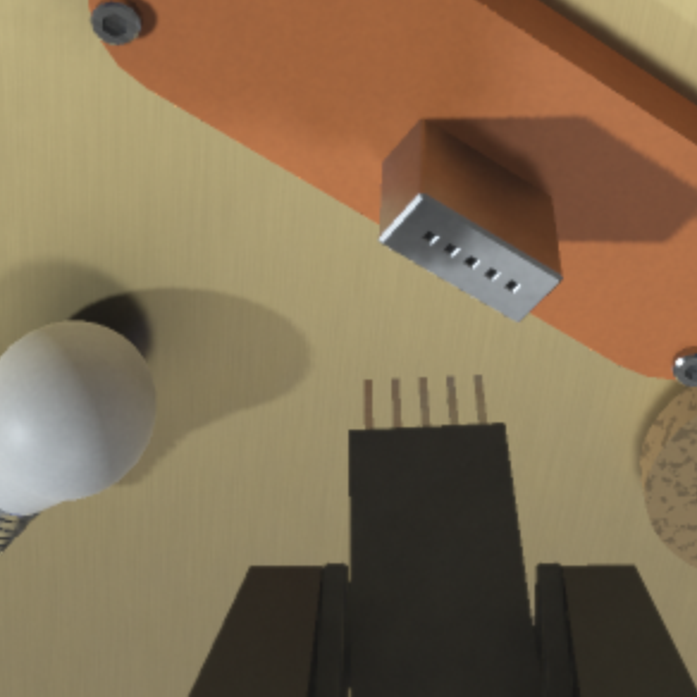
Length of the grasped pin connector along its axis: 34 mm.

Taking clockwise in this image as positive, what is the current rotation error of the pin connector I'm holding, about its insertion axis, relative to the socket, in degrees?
-37.1°
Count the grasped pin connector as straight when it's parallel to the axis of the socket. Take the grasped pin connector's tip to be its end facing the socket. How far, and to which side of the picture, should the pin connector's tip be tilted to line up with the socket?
3.2° to the right
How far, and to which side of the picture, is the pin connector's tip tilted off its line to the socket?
3.2° to the left
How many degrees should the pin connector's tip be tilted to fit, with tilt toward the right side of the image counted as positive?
3.2°
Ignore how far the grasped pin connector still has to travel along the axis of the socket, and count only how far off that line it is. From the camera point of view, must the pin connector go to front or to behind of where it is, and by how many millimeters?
To front, 4.3 mm
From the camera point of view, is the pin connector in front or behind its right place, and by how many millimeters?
Behind, 4.3 mm
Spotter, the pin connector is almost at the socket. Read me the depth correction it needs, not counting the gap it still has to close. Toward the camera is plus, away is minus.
+4.3 mm
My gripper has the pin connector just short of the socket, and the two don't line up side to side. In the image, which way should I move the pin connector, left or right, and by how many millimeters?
Right, 4.9 mm
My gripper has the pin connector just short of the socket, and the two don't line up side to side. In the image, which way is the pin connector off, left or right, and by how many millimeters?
Left, 4.9 mm
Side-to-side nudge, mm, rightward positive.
4.9 mm
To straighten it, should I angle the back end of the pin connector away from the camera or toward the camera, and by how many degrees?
Toward the camera, 1.8 degrees
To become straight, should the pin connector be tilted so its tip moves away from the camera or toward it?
It should be tilted so its tip moves away from the camera.
